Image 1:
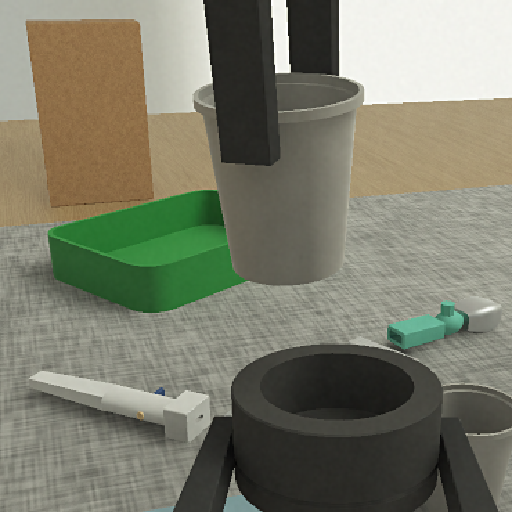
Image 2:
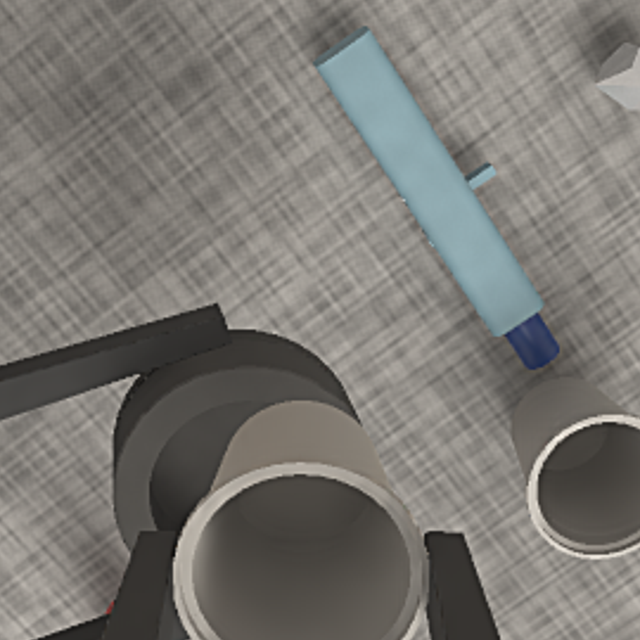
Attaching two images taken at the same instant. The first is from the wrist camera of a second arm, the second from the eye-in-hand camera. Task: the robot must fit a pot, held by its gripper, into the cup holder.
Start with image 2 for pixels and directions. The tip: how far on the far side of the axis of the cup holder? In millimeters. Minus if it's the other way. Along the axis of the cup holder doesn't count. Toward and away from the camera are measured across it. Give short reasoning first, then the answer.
Image 2: tip at (301, 474), cup holder at (246, 492)
Image 1: tip at (288, 261), cup holder at (337, 383)
Let g be the gap along the axis, d the offset away from image 2's camera, and s the offset to the right in image 2
s ≈ 9.9 mm
In image 2 it looks -0.9 mm out along the axis: 0.4 g + 0.92 d - 0.04 s = -0.9
In image 1 it looks 27.8 mm out along the axis: 0.9 g - 0.02 d + 0.43 s = 27.8
Solving: g = 25.9 mm, d = -11.8 mm
Final answer: -11.8

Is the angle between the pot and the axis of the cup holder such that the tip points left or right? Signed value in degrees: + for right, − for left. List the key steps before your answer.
Tip at (301, 474)
30 mm back along its center line: (301, 555)
If it were straight, that would be at (327, 554)
The difference has a component of 25.7 px left
At about 7.04 px/mm, that's 25.7 / 7.04 = 3.7 mm
Its back end leans asin(3.7 / 30) = 7° that way, so its tip points right
Final answer: 7
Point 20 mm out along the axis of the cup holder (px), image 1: (337, 301)
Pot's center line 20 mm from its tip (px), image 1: (283, 176)
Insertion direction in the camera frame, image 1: [-0.01, 0.92, 0.39]
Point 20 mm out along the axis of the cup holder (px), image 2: (257, 539)
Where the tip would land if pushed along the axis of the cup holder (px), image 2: (283, 419)
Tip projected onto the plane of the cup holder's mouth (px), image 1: (289, 364)

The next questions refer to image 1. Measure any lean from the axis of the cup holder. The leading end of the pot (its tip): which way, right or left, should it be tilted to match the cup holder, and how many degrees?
Left, 2°

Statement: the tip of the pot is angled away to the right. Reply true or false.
true
